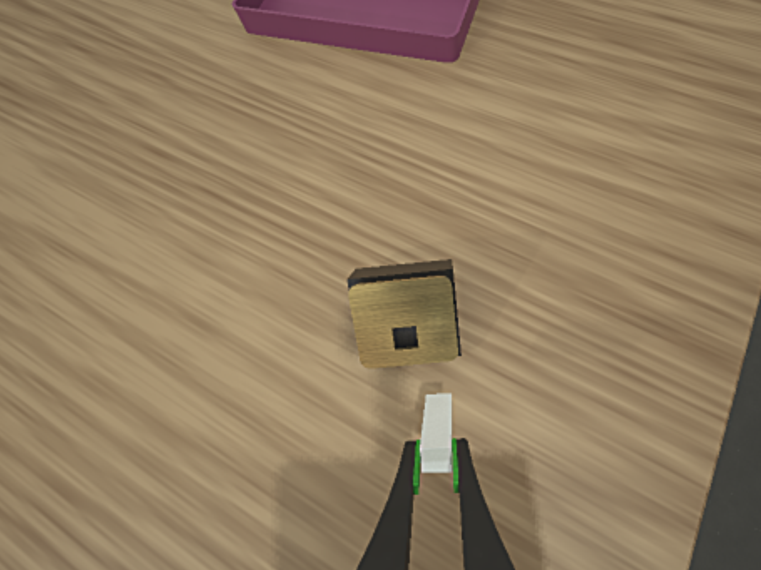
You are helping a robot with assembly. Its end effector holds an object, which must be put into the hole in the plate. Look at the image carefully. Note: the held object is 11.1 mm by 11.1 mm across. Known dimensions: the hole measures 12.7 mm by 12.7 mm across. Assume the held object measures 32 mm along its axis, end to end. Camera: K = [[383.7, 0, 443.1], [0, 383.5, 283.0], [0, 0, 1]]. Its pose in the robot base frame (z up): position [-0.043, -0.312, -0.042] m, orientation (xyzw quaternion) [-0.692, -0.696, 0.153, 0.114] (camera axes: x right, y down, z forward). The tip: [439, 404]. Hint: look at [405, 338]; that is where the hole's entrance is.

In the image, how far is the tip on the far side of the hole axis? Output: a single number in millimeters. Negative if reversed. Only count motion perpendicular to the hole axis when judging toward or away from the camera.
+13.7
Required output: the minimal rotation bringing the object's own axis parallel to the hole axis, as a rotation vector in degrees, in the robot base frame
[-2, -2, 1]
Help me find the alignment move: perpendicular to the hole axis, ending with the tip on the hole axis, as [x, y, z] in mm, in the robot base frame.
[-11.7, -17.3, 10.7]
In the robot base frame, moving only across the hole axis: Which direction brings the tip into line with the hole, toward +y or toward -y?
-y
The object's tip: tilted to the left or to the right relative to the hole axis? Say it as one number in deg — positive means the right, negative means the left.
+2
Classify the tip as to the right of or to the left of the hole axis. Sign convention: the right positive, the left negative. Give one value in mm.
+19.1
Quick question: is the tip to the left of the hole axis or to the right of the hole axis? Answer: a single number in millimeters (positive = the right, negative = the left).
+19.1
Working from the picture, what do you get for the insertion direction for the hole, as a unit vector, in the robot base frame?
[-0.62, -0.06, -0.78]
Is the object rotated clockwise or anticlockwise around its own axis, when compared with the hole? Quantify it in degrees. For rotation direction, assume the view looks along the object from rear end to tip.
3 deg clockwise
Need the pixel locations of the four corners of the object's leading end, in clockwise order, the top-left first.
[426, 393], [451, 393], [452, 414], [427, 415]
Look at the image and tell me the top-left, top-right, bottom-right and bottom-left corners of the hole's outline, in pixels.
[391, 328], [416, 325], [418, 348], [394, 350]
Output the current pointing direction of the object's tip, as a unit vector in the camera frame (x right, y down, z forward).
[0.03, -0.32, 0.95]
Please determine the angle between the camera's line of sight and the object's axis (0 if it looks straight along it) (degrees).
37
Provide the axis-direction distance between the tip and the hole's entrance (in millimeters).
35.4
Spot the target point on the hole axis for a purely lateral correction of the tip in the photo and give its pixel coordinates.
[398, 373]
